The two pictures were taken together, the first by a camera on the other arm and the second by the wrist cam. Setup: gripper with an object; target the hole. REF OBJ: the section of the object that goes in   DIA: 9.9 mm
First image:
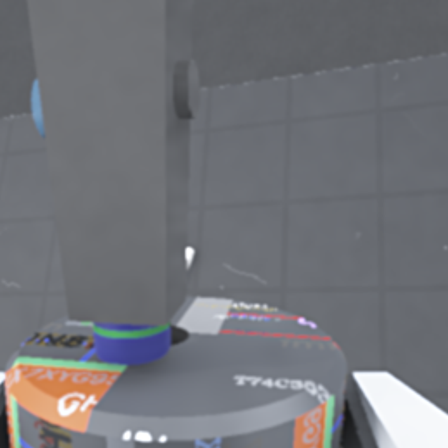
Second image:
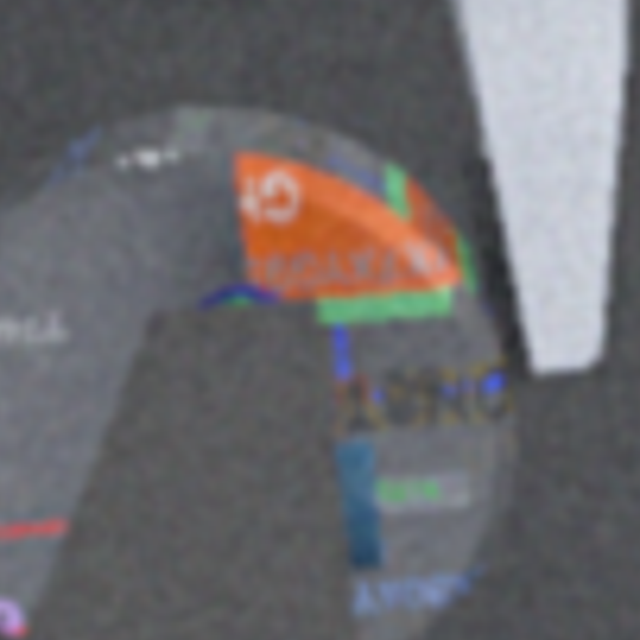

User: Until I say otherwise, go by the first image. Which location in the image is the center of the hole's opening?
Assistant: (156, 335)

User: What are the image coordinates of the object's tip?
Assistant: (133, 350)

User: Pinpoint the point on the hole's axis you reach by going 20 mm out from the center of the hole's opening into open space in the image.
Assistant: (155, 208)

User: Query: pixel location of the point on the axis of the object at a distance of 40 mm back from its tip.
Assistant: (118, 28)

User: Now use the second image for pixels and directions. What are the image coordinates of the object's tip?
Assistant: (246, 344)

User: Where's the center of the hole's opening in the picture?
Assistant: (265, 467)

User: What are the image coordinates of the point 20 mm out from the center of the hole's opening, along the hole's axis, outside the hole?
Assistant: (253, 583)

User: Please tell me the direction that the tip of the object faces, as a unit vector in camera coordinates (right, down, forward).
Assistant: [-0.06, -0.41, 0.91]

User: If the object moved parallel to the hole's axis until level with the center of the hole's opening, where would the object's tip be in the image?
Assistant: (247, 335)

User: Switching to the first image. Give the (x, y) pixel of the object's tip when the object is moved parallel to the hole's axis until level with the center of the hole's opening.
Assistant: (133, 364)

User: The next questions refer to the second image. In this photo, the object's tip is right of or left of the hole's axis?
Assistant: left

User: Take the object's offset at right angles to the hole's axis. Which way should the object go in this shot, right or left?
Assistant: It should go right.

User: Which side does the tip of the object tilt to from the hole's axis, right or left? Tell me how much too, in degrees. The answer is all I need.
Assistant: left, 1.2 degrees

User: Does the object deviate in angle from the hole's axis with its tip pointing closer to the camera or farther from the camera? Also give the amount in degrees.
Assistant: farther, 0.3 degrees

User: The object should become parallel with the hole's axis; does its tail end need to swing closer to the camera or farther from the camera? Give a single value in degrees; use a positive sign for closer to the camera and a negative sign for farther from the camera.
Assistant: -0.3

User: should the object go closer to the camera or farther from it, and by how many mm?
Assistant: farther from the camera, 11.2 mm
